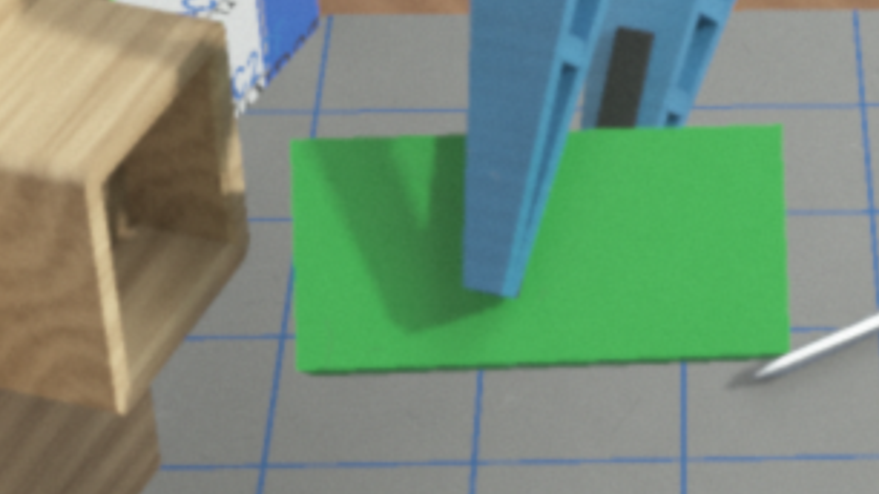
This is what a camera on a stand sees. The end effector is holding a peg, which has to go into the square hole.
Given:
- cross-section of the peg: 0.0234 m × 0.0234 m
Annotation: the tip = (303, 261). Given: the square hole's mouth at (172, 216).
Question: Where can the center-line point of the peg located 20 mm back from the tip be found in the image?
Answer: (495, 255)

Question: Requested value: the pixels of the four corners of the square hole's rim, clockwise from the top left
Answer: (213, 57), (234, 244), (131, 377), (104, 185)

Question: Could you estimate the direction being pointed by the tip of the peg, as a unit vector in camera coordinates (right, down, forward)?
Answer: [-1.00, 0.03, -0.07]

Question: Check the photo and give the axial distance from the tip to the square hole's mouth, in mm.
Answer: 13.9

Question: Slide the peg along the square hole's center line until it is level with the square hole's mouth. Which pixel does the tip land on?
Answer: (181, 236)

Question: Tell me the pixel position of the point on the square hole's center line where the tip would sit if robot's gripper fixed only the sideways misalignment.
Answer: (295, 241)

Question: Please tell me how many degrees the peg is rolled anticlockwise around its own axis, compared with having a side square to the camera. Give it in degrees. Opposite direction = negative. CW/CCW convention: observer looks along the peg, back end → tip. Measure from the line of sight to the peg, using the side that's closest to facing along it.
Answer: -3.7

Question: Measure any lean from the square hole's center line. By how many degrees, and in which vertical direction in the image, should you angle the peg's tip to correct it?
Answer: 13.7° up

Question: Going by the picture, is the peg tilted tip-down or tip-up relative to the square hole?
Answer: tip-down

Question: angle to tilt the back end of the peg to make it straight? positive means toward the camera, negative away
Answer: +17.4°

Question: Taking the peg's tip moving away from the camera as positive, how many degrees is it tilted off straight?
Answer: -17.4°

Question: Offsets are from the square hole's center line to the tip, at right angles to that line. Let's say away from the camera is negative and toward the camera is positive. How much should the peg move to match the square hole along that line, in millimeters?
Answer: +3.3 mm

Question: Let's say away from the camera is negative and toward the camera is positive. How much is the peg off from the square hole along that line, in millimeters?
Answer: -3.3 mm
